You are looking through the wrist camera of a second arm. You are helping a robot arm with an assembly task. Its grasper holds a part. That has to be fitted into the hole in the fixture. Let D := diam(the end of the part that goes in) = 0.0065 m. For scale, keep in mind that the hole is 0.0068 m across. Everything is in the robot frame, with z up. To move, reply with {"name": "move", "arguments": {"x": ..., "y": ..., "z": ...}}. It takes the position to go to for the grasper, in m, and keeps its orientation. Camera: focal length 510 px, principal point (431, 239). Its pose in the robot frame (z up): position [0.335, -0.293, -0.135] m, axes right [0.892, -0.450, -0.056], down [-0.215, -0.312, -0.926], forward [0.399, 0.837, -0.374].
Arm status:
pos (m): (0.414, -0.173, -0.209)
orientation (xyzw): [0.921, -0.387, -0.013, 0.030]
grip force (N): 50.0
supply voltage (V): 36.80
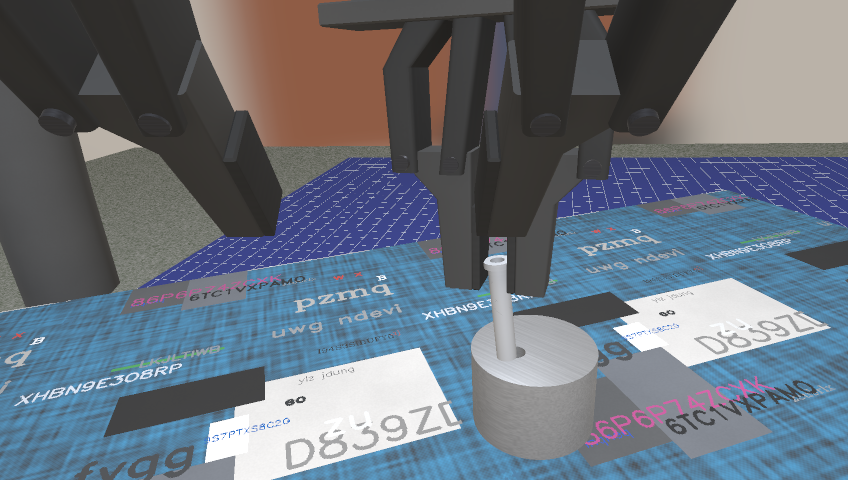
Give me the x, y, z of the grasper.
(0.414, -0.173, -0.209)

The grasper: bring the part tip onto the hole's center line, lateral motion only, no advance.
{"name": "move", "arguments": {"x": 0.421, "y": -0.169, "z": -0.209}}

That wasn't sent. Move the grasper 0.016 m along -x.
{"name": "move", "arguments": {"x": 0.398, "y": -0.173, "z": -0.209}}
